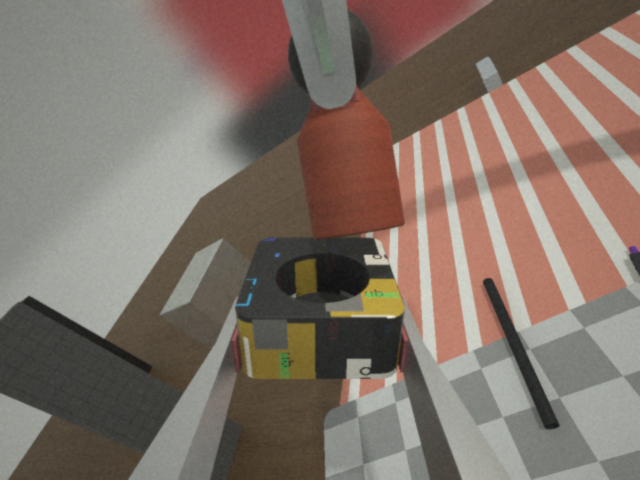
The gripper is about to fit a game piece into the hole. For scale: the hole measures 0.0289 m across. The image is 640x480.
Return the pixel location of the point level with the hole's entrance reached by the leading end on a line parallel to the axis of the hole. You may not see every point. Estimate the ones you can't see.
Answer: (356, 277)

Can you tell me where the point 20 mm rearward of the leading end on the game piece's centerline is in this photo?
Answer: (347, 162)

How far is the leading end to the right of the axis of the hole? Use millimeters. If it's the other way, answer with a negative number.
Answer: 10.3

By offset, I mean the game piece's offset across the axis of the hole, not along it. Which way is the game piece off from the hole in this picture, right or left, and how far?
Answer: Right, 10.3 mm

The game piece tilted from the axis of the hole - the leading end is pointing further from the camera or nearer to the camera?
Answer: Nearer

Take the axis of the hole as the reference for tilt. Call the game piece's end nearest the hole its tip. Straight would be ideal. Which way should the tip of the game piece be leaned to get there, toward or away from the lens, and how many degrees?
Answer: Away from the lens, 22.3°

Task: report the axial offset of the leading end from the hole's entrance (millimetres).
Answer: 15.1

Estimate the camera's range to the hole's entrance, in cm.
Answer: 10.9 cm

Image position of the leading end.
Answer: (358, 232)

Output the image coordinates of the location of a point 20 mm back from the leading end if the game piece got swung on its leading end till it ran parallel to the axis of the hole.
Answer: (362, 162)

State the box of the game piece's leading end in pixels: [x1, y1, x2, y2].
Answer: [315, 224, 403, 239]

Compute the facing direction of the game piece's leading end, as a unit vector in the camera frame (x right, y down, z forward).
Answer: [0.16, 0.99, 0.05]

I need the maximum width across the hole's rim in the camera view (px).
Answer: 94

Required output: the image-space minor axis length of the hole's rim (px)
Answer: 49

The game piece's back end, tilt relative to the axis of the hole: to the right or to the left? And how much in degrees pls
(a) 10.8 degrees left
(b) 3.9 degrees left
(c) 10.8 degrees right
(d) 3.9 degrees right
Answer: a

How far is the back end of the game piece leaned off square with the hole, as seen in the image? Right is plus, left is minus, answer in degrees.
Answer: -10.8°

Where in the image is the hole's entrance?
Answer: (322, 275)
